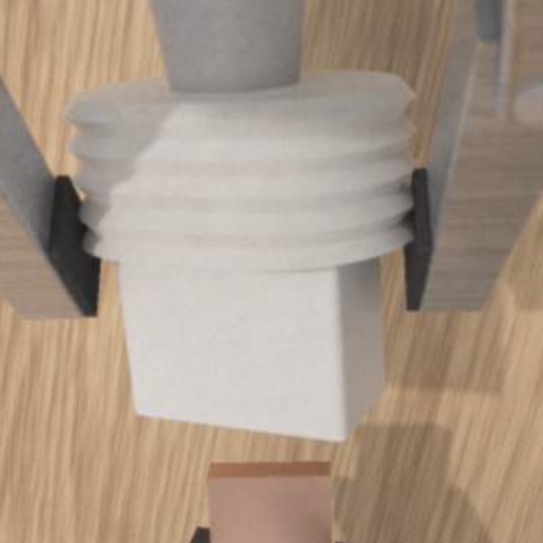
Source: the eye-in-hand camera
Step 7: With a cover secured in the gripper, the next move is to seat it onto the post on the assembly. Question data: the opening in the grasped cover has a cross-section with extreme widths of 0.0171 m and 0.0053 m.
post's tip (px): (269, 469)
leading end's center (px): (261, 401)
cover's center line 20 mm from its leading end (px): (248, 242)
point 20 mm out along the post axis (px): (263, 325)
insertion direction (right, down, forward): [0.02, 0.95, 0.32]
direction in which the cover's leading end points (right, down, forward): [0.06, 0.94, 0.33]
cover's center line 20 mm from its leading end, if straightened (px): (254, 241)
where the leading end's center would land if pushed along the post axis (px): (265, 490)
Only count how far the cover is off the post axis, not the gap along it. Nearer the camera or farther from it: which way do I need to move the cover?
Farther from it.
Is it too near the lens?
Yes
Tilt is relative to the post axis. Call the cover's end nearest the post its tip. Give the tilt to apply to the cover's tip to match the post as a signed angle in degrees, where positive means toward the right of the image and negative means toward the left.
-2°
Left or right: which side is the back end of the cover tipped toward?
Left
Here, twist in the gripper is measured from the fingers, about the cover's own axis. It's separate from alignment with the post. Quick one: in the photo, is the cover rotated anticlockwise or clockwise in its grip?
It's rotated clockwise in its grip.
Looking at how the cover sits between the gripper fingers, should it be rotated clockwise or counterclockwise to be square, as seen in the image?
Counterclockwise
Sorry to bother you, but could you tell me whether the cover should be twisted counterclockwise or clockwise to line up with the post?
Counterclockwise
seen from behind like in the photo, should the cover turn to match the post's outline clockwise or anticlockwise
anticlockwise
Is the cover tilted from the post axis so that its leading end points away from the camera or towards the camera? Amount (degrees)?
0°
